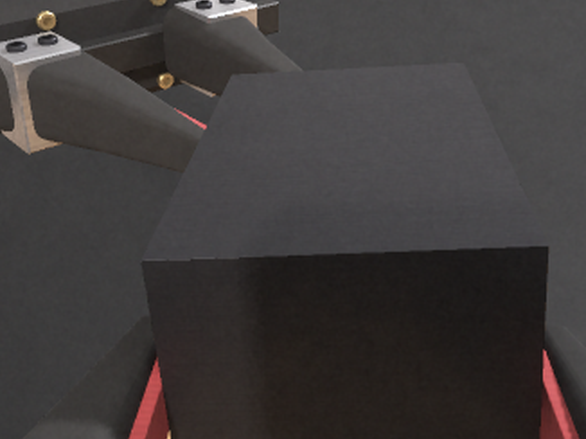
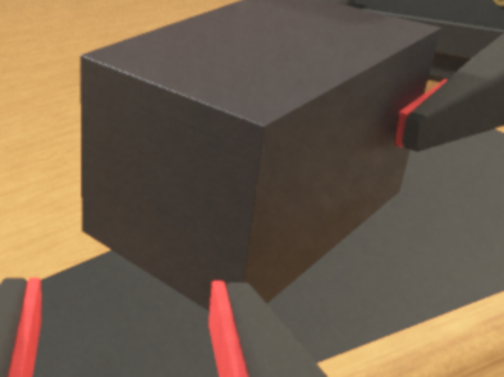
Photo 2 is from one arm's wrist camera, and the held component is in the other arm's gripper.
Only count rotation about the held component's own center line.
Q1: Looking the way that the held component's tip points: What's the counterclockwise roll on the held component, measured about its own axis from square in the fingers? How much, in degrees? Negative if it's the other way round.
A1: +4
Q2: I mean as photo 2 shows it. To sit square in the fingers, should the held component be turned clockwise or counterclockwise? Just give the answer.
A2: counterclockwise
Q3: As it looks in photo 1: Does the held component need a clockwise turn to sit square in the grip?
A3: yes
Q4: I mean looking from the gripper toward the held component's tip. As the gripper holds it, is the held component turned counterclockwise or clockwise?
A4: counterclockwise
